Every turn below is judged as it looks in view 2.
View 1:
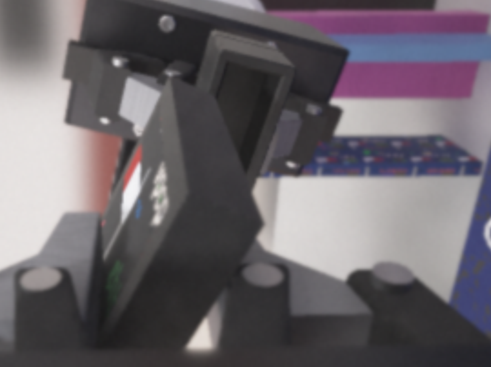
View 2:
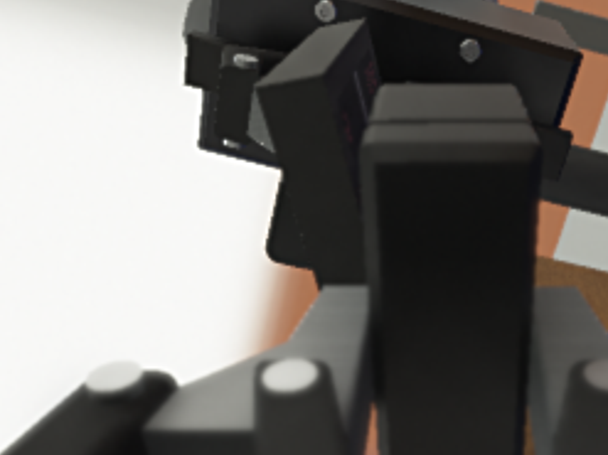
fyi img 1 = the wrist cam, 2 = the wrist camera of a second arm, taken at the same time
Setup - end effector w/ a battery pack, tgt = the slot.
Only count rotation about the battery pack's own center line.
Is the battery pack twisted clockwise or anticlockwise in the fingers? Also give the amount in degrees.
anticlockwise, 26°
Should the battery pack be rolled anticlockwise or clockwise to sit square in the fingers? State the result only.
clockwise
